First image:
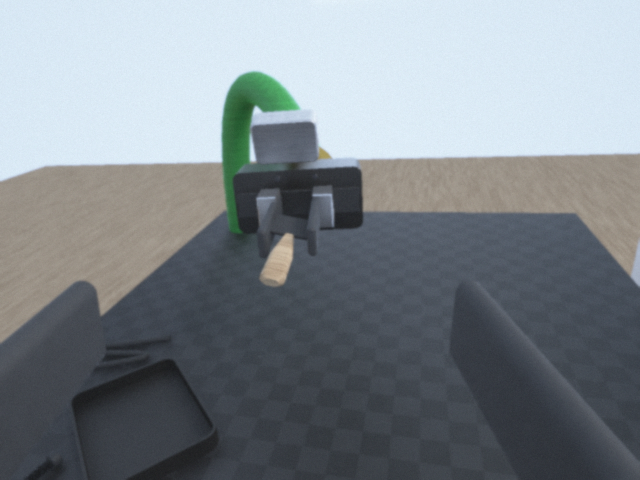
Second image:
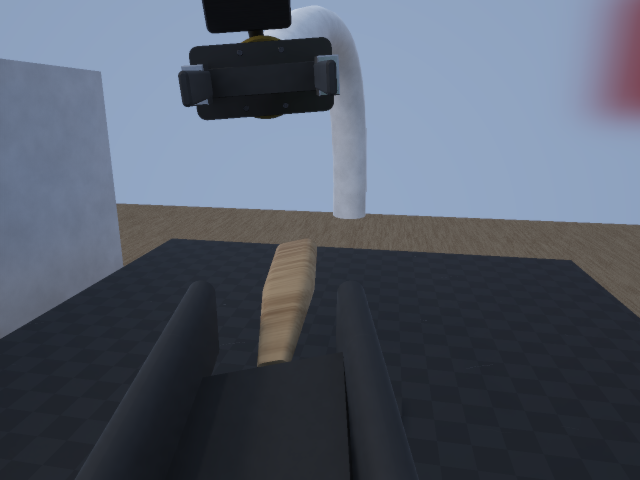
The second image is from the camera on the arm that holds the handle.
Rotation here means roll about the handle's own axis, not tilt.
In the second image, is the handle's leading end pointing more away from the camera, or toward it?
away
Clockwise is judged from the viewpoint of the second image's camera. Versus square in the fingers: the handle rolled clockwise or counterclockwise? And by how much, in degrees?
13° counterclockwise
